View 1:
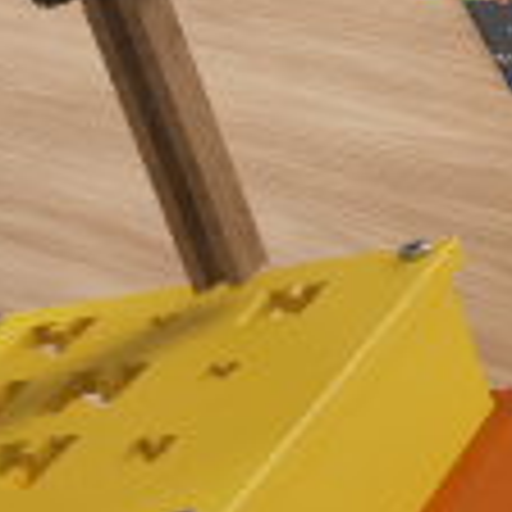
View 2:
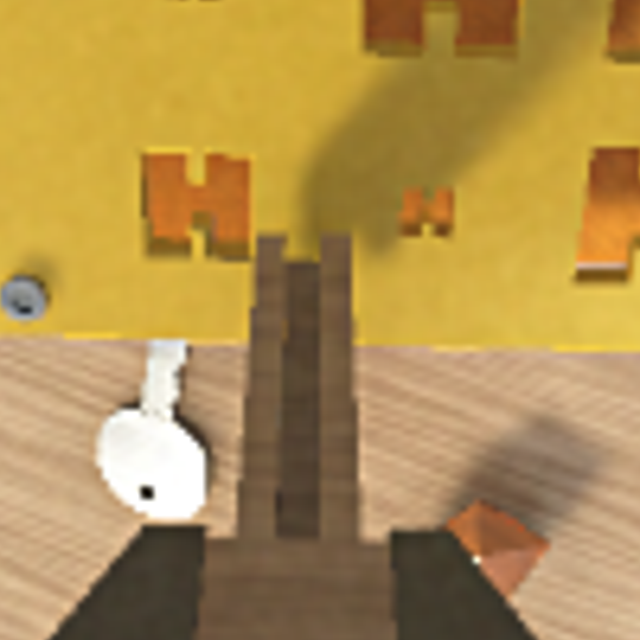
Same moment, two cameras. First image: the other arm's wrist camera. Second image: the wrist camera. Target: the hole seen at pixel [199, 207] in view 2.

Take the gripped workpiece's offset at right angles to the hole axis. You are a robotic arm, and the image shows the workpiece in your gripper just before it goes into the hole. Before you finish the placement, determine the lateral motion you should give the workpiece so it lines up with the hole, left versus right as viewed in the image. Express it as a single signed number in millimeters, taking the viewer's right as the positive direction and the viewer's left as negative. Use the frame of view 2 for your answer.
-12.1 mm
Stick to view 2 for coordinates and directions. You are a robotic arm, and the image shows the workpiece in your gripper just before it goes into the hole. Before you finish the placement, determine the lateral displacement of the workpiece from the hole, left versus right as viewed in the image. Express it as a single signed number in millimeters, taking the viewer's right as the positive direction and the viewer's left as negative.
+12.1 mm
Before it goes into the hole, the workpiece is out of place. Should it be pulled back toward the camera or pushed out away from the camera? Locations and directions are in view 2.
Pulled back
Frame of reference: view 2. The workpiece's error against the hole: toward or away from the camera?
Away
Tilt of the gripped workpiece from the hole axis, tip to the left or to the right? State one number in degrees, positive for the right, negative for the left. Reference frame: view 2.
-1
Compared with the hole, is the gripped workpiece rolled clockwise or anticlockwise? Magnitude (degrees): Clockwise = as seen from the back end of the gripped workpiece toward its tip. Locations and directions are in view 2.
0°
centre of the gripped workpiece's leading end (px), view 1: (232, 278)
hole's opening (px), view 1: (282, 302)
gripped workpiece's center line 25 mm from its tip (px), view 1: (181, 146)
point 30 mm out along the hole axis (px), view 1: (221, 140)
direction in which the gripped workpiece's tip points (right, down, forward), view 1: [0.38, 0.88, 0.29]
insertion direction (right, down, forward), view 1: [0.38, 0.87, 0.32]
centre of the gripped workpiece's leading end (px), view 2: (302, 274)
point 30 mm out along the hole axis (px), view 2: (174, 338)
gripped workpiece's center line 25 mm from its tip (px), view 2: (300, 394)
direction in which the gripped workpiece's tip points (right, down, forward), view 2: [0.00, -0.62, 0.78]
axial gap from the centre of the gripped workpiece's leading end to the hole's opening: 3.5 mm
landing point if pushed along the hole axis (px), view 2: (303, 260)
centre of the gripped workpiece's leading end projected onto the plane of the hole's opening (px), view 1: (239, 296)
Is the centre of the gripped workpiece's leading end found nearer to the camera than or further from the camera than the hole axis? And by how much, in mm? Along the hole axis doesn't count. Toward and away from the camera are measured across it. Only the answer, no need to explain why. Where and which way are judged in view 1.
11.3 mm further
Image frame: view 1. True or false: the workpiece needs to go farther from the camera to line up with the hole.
False
